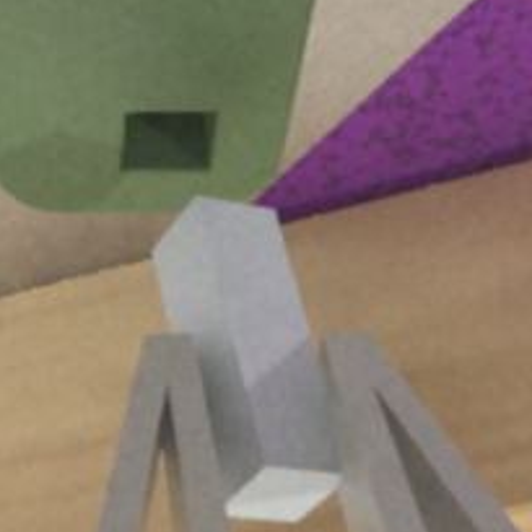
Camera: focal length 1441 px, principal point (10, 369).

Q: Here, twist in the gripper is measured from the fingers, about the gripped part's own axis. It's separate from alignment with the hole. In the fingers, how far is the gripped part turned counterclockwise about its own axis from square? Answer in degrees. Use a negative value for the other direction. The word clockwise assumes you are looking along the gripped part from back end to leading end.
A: -23
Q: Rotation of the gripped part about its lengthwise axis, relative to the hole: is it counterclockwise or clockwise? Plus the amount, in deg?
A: 25 deg clockwise
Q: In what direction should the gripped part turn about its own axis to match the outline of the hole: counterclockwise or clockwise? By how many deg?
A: 25 deg counterclockwise
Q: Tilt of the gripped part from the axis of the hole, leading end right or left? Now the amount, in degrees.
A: 8 deg left
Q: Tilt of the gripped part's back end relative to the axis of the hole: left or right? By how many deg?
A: 8 deg right
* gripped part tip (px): (212, 230)
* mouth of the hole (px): (168, 143)
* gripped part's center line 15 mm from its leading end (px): (249, 371)
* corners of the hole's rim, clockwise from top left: (125, 114), (217, 113), (209, 171), (121, 173)
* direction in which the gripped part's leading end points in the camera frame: [-0.13, -0.84, 0.52]
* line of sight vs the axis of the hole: 50 deg
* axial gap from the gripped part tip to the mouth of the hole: 11 mm
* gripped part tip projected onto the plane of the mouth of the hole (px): (203, 133)
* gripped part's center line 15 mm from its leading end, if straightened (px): (225, 374)
